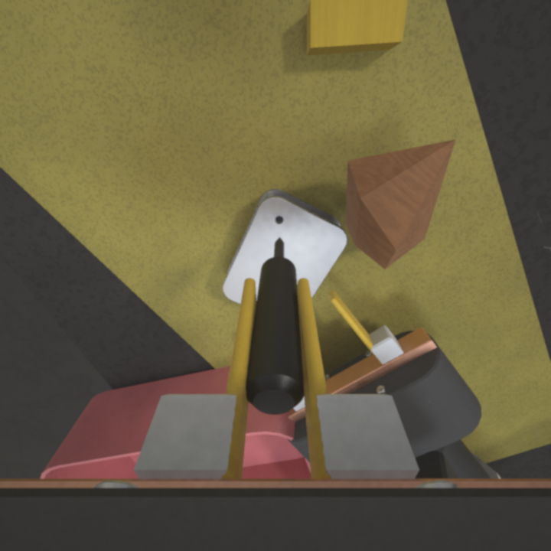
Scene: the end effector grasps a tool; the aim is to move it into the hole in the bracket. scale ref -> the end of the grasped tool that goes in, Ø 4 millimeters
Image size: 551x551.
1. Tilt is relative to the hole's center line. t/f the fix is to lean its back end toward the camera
true
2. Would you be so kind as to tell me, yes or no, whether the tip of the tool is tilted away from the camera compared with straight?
No
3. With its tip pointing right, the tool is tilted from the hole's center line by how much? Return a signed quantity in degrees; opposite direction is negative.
+2
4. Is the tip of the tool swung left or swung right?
It's swung right.
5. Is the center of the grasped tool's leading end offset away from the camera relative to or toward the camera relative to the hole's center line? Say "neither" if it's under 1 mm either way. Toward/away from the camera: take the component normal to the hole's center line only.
neither
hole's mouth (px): (279, 220)
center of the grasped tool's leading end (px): (279, 237)
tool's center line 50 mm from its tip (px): (276, 315)
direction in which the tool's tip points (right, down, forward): [0.02, -0.53, 0.85]
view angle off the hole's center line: 17°
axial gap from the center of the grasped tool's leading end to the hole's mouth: 26.7 mm
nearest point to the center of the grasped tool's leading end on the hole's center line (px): (279, 239)
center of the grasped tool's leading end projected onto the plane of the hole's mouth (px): (279, 218)
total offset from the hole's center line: 0.6 mm
